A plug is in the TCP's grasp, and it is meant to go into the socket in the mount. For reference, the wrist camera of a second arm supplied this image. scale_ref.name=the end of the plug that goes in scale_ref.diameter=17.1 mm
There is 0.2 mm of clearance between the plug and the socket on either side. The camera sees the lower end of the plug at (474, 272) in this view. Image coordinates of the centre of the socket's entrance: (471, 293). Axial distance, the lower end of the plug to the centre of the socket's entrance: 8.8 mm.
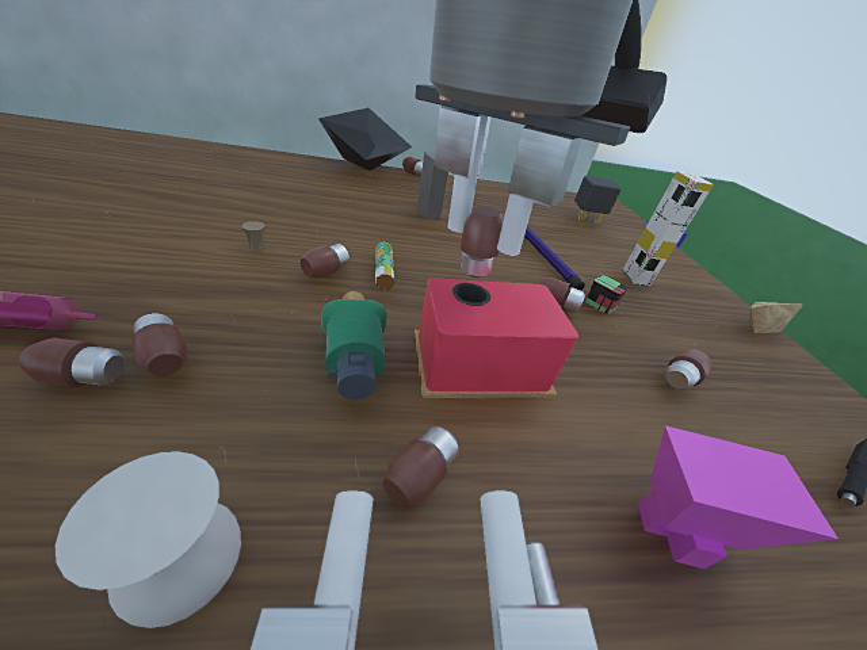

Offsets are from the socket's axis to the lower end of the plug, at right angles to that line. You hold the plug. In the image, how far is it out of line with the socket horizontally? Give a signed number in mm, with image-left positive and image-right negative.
+1.2 mm
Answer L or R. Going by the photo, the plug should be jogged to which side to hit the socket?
R
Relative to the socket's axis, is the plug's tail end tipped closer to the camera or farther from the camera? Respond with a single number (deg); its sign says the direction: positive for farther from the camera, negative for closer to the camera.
1
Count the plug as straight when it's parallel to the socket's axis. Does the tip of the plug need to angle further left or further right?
Further left
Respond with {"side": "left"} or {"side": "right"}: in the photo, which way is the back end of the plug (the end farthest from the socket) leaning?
{"side": "left"}
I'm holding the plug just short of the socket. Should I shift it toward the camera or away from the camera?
I should shift it toward the camera.
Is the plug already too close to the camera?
No
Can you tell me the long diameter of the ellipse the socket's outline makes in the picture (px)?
32 px
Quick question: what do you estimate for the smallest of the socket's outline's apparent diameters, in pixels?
17 px
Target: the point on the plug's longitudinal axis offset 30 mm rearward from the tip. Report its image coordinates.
(485, 220)
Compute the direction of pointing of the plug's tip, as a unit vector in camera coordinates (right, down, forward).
[-0.11, 0.79, 0.61]
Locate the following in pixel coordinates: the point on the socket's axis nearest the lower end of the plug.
(475, 280)
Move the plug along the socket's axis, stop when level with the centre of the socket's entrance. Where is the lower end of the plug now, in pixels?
(471, 285)
